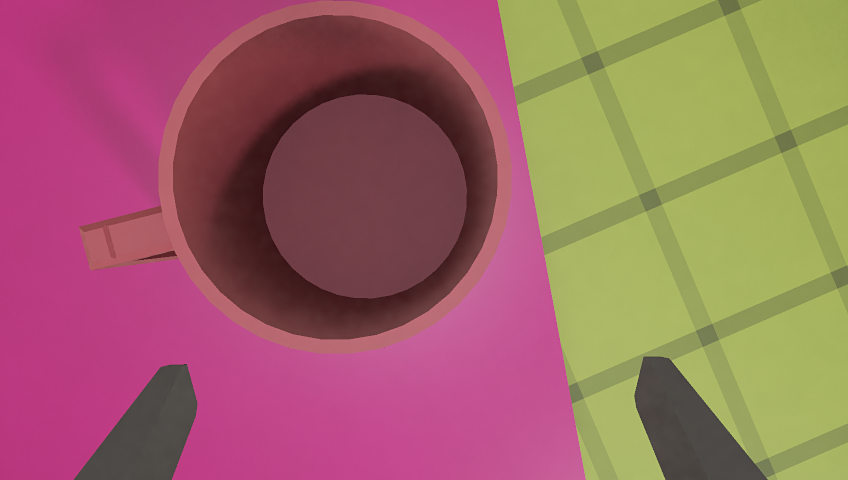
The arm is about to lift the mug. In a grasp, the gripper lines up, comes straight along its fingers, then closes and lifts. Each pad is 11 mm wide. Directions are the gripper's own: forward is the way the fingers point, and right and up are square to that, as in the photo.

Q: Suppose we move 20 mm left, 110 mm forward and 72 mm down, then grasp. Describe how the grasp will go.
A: A finger catches its edge, and pushes it aside.
